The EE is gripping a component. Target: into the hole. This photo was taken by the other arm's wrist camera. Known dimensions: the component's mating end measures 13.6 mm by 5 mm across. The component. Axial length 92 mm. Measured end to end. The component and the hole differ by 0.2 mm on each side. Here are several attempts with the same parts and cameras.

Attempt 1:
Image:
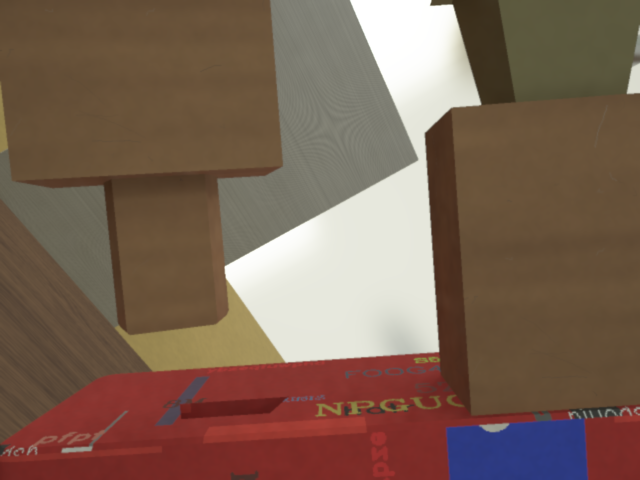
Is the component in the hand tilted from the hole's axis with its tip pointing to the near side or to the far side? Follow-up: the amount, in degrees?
far side, 2°
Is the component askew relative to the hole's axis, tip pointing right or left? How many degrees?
right, 1°
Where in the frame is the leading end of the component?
[174, 325]
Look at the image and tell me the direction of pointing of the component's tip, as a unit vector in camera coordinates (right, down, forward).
[0.07, 0.99, 0.07]
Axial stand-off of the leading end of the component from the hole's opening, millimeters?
10.7 mm

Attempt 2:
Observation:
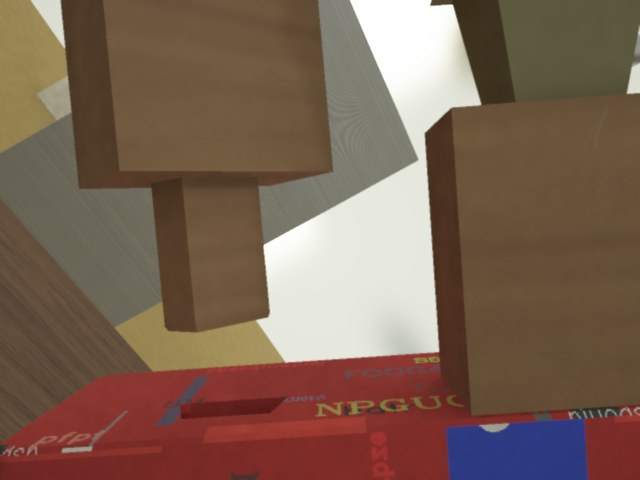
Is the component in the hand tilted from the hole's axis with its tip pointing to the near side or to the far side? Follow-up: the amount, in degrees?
near side, 1°
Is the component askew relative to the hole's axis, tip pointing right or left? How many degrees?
right, 1°
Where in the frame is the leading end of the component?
[225, 322]
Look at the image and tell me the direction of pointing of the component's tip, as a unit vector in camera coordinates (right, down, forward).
[0.09, 1.00, 0.02]
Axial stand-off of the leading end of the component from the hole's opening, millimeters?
10.2 mm

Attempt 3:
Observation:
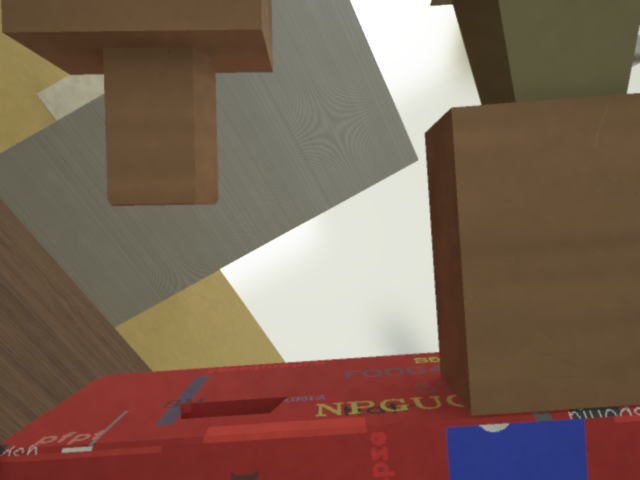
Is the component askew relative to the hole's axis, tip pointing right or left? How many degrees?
left, 3°
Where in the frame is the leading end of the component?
[158, 204]
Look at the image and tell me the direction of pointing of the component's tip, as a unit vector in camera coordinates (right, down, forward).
[0.02, 1.00, 0.03]
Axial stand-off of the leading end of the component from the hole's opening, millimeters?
25.5 mm

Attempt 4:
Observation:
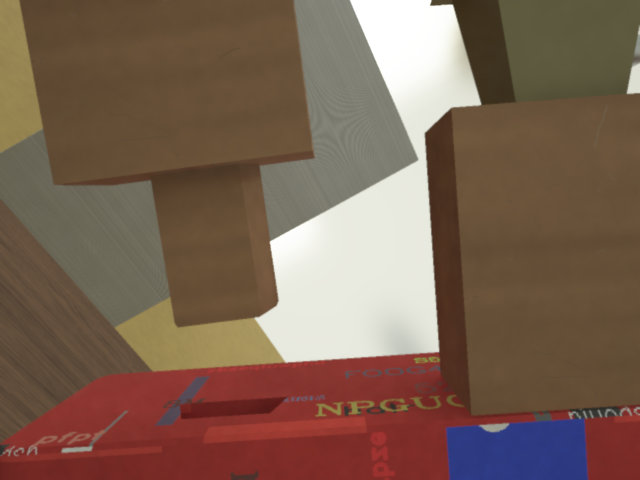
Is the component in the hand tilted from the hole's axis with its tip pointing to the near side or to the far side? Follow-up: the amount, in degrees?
far side, 4°
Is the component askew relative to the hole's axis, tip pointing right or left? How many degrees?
right, 4°
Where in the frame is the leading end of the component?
[222, 317]
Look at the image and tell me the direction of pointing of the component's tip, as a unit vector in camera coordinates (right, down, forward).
[0.13, 0.99, 0.10]
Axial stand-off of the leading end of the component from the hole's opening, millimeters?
11.2 mm
